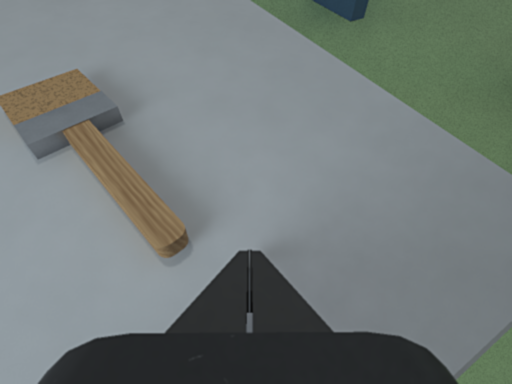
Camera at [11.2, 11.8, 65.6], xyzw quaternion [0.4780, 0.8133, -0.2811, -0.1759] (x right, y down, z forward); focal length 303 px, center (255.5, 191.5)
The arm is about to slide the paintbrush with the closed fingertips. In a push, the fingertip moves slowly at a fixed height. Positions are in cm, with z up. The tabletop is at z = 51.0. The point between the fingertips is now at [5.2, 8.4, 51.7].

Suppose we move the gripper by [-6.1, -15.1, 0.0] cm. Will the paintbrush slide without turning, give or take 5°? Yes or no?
No
